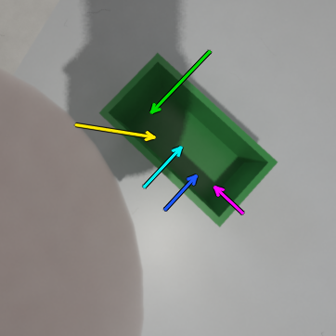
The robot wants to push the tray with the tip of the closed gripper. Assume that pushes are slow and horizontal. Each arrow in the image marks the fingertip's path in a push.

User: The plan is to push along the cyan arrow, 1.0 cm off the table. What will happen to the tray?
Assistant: It slides along with almost no turn.
